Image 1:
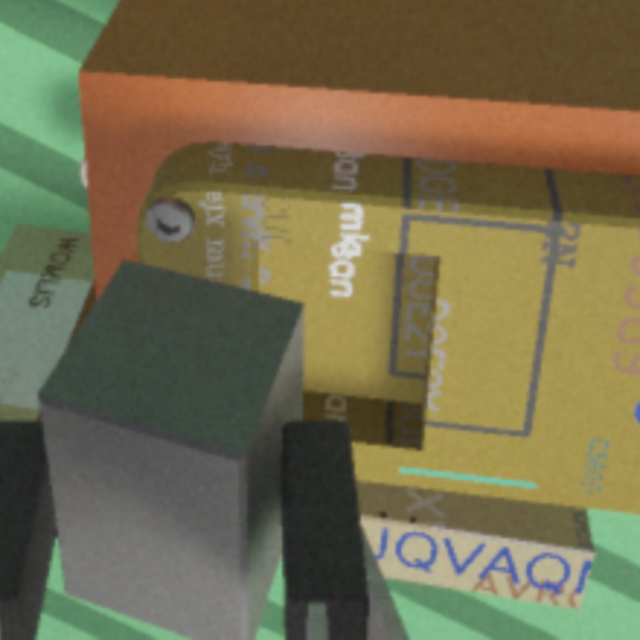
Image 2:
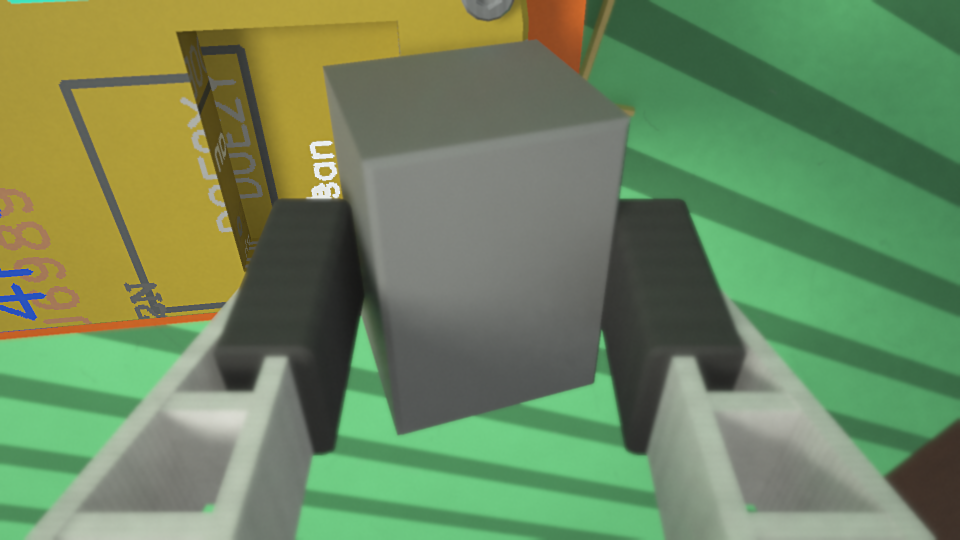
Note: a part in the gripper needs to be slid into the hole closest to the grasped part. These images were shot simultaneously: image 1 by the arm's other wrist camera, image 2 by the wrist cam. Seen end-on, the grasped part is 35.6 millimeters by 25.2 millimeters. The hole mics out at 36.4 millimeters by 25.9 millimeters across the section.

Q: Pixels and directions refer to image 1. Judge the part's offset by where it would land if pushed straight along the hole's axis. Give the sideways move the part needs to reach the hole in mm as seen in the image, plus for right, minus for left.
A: +16.5 mm
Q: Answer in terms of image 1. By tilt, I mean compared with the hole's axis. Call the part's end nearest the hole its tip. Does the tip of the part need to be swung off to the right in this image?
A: No.
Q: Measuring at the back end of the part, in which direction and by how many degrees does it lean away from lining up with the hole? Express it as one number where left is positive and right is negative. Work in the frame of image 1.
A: +10°
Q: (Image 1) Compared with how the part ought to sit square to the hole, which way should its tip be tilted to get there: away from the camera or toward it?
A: Away from the camera
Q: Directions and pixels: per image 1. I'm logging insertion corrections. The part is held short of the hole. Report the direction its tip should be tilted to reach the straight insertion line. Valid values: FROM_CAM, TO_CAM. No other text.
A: FROM_CAM
